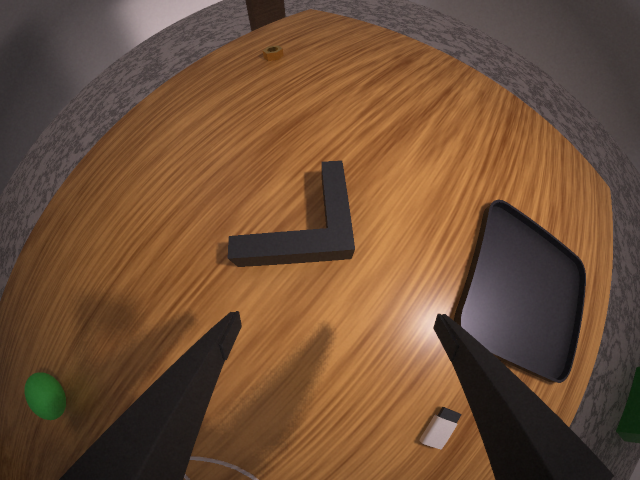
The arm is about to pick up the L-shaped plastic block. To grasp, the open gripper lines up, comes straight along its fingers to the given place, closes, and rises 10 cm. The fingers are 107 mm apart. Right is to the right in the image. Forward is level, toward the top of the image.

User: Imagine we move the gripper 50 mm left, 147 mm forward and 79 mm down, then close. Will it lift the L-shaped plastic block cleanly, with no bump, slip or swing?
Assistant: No.

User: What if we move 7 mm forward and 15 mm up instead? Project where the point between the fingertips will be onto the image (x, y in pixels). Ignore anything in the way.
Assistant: [342, 308]

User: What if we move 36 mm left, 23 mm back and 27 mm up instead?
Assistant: [257, 373]
